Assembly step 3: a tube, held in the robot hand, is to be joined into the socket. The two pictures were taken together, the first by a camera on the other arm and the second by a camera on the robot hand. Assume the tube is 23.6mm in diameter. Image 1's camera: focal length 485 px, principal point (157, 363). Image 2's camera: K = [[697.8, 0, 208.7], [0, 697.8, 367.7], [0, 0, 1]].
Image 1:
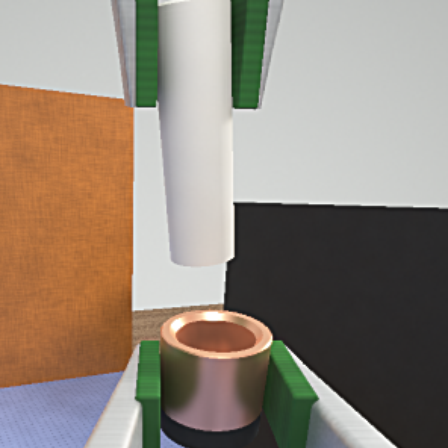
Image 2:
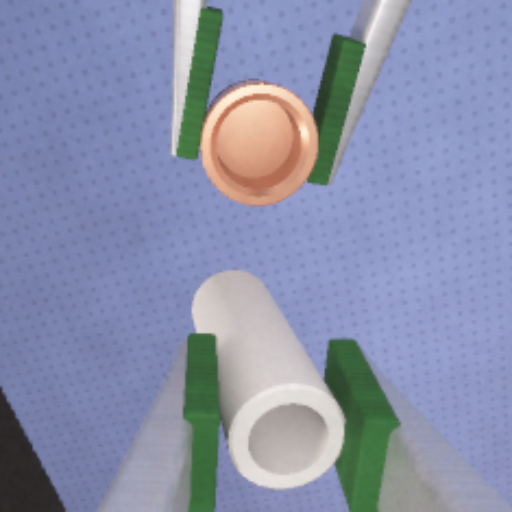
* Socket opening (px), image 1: (216, 330)
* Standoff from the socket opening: 9.2 mm
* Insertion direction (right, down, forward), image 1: [-0.02, 0.87, 0.49]
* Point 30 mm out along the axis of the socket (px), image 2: (268, 160)
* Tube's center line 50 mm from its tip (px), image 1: (194, 104)
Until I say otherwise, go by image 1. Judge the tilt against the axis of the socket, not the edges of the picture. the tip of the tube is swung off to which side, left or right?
right
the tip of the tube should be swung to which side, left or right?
left
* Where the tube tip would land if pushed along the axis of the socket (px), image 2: (230, 299)
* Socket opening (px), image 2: (259, 146)
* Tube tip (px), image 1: (202, 256)
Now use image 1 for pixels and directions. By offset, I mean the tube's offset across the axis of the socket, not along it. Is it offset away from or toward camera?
Away
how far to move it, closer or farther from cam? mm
closer, 44.9 mm
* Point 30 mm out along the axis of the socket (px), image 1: (224, 229)
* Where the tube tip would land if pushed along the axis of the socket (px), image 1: (200, 279)
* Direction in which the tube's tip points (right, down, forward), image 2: [-0.11, -0.41, 0.90]
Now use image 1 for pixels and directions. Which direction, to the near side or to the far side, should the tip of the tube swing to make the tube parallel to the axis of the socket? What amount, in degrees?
Near side, 1.4°
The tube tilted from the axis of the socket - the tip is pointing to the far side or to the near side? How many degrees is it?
Far side, 1.4°
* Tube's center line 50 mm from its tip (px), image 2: (263, 381)
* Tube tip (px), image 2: (231, 309)
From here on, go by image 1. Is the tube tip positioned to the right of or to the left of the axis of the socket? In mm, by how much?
Left, 6.4 mm
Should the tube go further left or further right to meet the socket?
right
